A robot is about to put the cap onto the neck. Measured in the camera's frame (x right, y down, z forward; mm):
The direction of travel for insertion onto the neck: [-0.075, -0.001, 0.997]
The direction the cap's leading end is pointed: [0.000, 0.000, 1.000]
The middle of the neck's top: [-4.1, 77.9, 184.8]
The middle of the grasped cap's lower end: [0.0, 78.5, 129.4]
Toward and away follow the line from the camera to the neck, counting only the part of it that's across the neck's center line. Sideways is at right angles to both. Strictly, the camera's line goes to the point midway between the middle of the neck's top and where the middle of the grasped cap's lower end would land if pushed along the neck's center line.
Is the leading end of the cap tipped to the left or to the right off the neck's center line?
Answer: Right
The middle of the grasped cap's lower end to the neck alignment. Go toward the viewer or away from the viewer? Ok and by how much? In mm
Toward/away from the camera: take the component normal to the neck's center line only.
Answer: Toward, 0.5 mm
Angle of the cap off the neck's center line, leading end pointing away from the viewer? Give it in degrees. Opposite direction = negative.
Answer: 1
